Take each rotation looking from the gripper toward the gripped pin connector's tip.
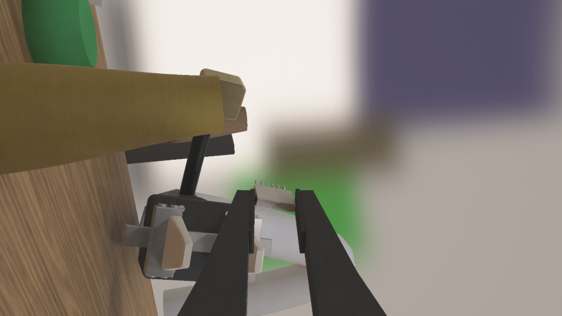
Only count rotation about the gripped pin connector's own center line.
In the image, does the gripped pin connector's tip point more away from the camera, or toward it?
away
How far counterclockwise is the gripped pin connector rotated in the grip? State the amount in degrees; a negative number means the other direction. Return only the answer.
-15
